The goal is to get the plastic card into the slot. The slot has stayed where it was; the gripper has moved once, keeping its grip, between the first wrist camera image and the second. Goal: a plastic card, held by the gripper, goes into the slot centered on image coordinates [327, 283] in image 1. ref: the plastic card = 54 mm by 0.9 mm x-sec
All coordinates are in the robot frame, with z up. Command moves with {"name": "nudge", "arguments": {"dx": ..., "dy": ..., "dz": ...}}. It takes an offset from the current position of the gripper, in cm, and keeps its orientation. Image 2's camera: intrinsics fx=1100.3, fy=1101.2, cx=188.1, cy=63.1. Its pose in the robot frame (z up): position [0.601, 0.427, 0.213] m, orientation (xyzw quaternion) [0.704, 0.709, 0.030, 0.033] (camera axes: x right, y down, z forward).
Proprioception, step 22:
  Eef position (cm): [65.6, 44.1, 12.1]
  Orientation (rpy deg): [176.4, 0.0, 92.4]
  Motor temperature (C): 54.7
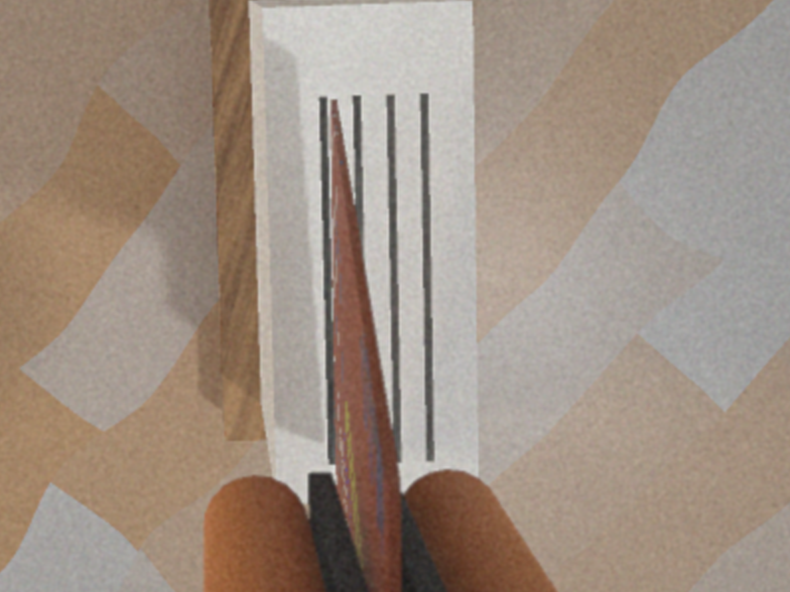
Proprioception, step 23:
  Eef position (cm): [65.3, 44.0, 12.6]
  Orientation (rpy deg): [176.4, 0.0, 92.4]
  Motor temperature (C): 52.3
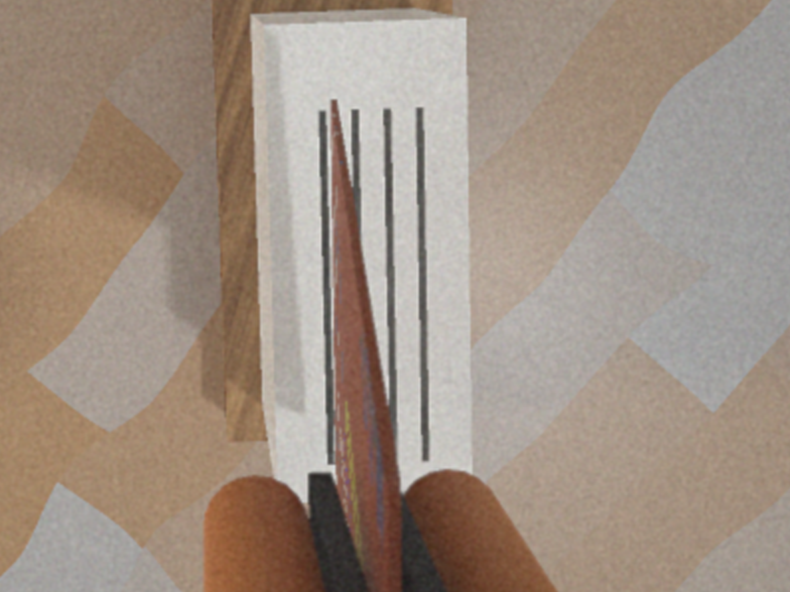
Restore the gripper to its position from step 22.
{"name": "nudge", "arguments": {"dx": 0.3, "dy": 0.1, "dz": -0.5}}
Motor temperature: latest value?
52.3 C
